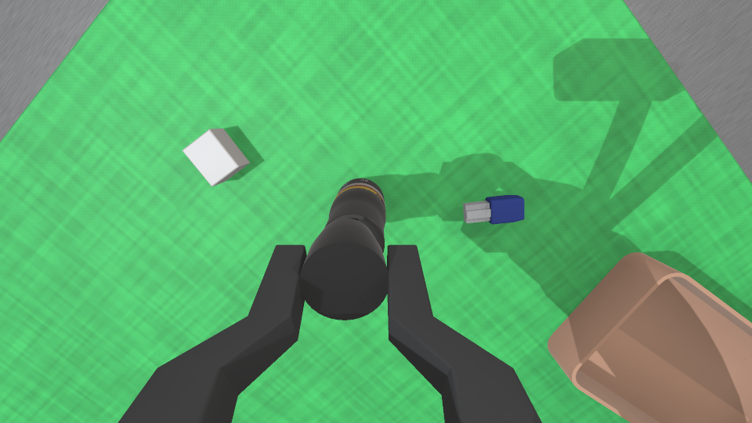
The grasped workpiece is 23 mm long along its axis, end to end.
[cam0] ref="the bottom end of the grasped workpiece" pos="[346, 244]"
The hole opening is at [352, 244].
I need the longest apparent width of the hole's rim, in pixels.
55
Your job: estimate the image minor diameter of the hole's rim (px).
52
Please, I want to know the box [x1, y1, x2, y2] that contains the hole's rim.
[325, 218, 379, 270]
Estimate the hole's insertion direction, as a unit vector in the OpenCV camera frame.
[0.00, -0.25, 0.97]
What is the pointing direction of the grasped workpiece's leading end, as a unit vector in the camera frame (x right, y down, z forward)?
[-0.06, -0.35, 0.94]
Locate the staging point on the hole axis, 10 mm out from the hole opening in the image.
[350, 253]
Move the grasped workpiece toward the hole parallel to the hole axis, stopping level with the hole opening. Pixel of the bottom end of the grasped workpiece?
[352, 218]
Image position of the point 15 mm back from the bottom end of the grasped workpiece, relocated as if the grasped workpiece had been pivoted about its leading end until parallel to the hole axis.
[342, 262]
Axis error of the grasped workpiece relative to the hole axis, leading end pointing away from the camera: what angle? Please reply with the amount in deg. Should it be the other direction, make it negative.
-5
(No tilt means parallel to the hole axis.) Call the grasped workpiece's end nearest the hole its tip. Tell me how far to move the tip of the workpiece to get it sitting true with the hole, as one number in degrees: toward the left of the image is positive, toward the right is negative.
-4°
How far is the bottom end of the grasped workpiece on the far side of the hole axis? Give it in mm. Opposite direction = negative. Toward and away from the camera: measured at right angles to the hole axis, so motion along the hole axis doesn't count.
-11.4
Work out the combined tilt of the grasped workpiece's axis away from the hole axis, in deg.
7
